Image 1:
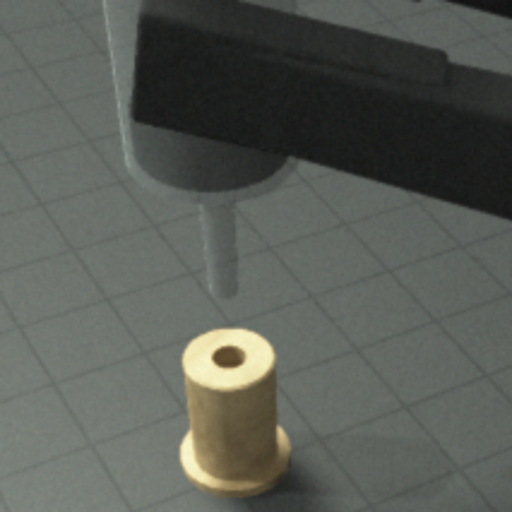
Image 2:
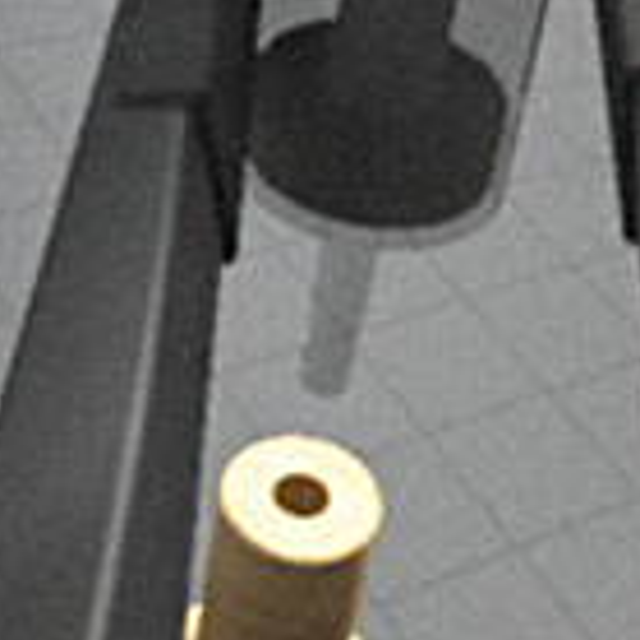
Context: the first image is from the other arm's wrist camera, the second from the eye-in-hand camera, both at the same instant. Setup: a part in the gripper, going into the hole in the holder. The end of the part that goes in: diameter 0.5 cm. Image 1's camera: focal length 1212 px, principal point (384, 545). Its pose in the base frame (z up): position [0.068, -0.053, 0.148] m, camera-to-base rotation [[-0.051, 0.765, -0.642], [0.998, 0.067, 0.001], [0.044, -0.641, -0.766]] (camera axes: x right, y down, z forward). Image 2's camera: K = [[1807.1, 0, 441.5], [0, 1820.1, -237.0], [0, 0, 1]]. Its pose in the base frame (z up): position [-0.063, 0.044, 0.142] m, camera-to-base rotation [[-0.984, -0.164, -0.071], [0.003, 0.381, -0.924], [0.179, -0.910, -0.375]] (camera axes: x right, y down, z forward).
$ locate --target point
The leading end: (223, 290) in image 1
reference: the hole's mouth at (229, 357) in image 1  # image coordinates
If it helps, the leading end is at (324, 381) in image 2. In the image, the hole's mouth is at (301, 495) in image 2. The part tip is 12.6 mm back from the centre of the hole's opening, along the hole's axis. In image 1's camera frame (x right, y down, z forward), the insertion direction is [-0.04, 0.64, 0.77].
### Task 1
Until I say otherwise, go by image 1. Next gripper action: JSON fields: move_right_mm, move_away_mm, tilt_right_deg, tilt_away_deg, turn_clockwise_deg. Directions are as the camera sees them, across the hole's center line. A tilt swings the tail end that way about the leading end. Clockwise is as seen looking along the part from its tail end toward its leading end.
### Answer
{"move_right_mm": 0.1, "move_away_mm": -0.1, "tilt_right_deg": 0, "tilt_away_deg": 0, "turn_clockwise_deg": 0}
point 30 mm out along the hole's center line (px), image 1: (217, 188)
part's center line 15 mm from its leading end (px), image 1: (216, 202)
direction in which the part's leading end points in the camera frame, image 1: [-0.04, 0.64, 0.77]
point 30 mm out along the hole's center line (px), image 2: (356, 214)
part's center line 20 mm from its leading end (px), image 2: (362, 186)
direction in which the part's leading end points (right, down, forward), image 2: [-0.18, 0.91, 0.37]
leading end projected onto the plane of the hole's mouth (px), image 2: (302, 494)
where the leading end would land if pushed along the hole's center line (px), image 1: (228, 356)
